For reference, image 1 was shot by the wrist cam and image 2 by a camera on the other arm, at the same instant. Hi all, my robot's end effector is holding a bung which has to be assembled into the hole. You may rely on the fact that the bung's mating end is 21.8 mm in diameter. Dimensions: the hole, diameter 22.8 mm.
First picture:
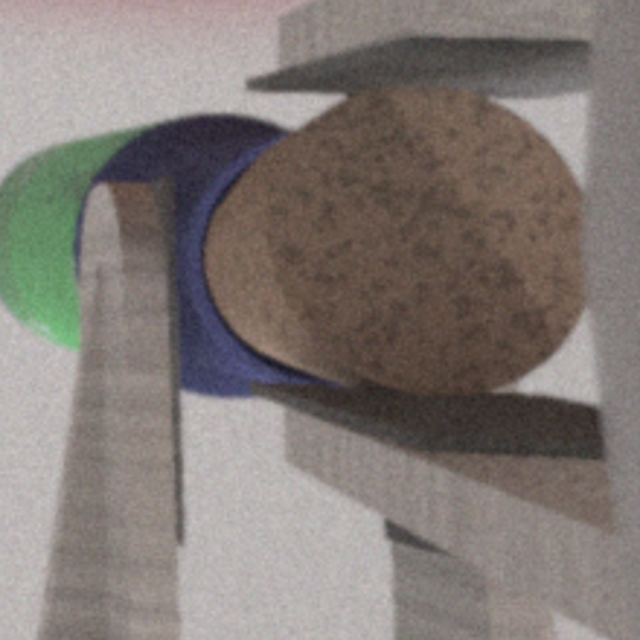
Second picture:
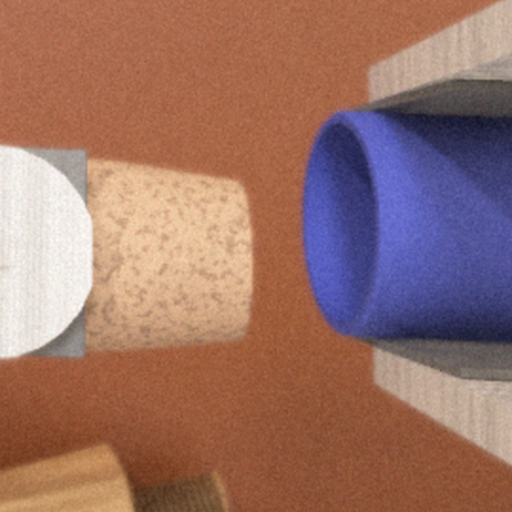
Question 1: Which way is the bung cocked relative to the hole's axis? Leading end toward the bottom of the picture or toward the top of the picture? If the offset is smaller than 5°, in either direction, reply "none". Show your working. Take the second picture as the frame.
Leading end at (237, 259)
10 mm back along its center line: (148, 256)
If it were straight, that would be at (150, 256)
The difference has a component of 0.1 px toward the bottom of the picture
At about 8.76 px/mm, that's 0.1 / 8.76 = 0.0 mm
Its tail end leans asin(0.0 / 10) = 0° that way
So: none

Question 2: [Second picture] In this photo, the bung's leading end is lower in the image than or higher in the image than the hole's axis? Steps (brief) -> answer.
Leading end at (237, 259), hole at (337, 221)
Gap along the axis ≈ 11.4 mm
Pushed straight in, it lands at (338, 264)
Its miss has a component of 42.3 px toward the bottom of the picture
Scale that way ≈ 8.81 px/mm
Offset = 42.3 / 8.81 = 4.8 mm
So: Lower

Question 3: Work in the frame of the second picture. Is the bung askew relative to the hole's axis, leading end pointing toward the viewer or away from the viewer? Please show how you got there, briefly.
Leading end at (237, 259)
10 mm back along its center line: (148, 256)
If it were straight, that would be at (150, 256)
The difference has a component of 1.7 px away from the viewer
At about 1.75 px/mm, that's 1.7 / 1.75 = 1.0 mm
Its tail end leans asin(1.0 / 10) = 6° that way, so its leading end points toward the viewer
So: Toward
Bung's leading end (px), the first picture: (310, 264)
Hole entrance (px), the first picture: (325, 262)
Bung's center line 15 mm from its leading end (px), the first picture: (369, 250)
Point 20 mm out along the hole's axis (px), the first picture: (403, 267)
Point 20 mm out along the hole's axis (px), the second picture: (162, 214)
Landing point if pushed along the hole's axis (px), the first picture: (272, 261)
